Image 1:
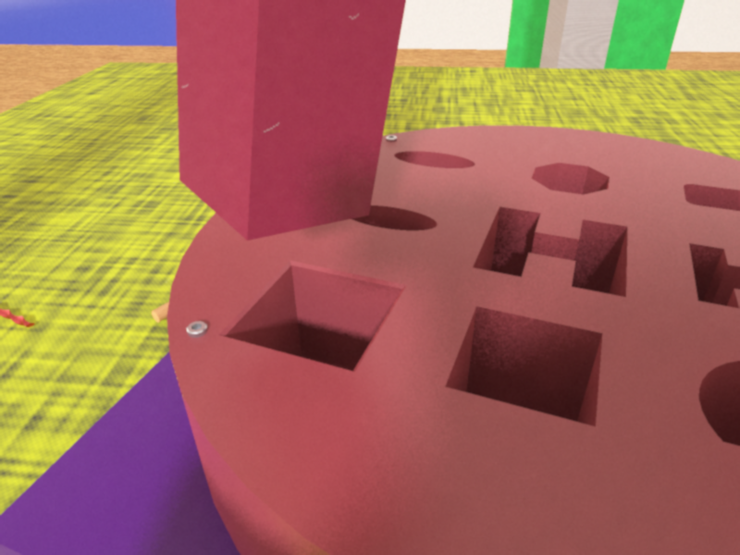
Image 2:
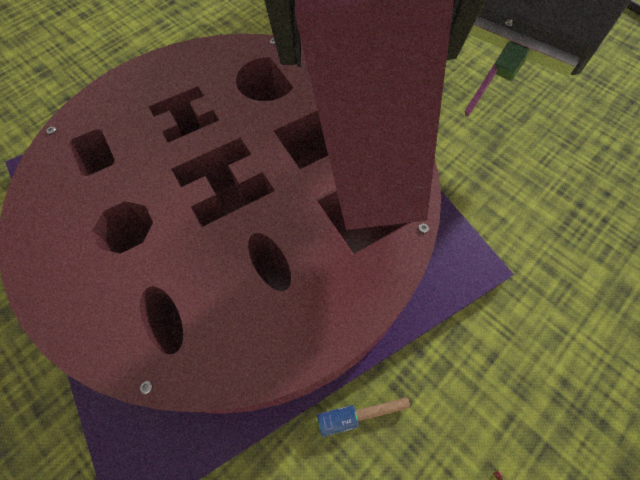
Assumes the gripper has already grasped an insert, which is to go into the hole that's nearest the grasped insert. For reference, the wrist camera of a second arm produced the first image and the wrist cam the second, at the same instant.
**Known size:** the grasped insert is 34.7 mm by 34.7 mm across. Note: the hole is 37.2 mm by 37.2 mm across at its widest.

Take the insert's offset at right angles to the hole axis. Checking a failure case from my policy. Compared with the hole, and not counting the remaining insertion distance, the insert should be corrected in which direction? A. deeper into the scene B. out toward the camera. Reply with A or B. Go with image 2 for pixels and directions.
A

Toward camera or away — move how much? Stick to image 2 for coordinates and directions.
8.0 mm away from the camera.

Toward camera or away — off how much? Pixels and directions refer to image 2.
8.0 mm toward the camera.

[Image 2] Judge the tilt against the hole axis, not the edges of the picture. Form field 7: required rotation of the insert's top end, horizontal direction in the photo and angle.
Right, 10.2°

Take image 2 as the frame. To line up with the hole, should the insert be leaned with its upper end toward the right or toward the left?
Its upper end should be leaned toward the right.

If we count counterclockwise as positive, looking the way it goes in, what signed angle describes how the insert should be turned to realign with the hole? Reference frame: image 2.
28.7°

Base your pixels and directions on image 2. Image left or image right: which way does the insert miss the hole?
Image right

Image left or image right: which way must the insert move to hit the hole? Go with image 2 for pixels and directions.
Image left

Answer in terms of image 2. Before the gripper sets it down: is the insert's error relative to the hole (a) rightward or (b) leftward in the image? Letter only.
a
